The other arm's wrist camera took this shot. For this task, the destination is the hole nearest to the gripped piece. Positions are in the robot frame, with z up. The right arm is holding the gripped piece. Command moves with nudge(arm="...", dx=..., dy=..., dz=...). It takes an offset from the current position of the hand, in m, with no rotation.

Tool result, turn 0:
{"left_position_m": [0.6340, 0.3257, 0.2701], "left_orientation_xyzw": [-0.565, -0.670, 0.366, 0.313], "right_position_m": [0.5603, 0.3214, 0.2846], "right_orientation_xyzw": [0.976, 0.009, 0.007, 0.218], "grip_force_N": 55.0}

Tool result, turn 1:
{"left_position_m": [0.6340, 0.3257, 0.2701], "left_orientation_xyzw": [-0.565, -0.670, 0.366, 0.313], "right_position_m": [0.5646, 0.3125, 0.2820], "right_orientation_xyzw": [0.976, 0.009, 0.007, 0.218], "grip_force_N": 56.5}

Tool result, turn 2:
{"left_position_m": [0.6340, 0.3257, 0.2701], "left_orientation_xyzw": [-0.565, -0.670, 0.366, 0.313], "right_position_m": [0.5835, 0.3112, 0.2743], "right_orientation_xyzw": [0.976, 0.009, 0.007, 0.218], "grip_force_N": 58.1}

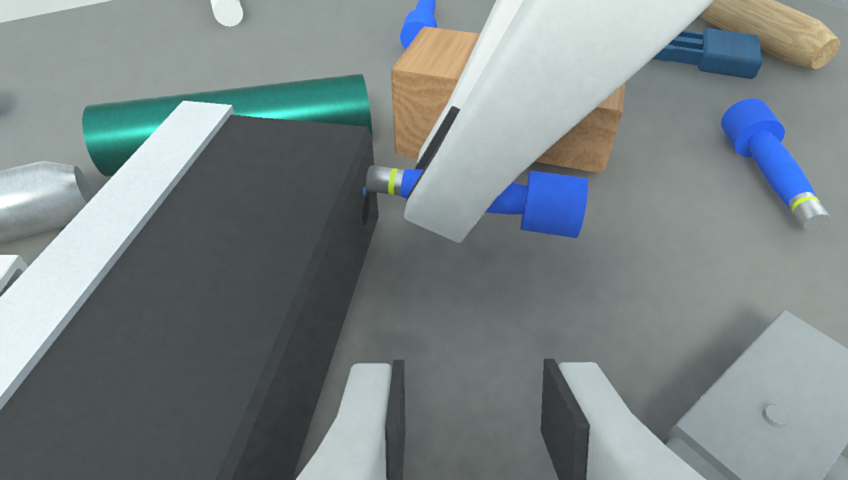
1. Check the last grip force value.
58.1 N
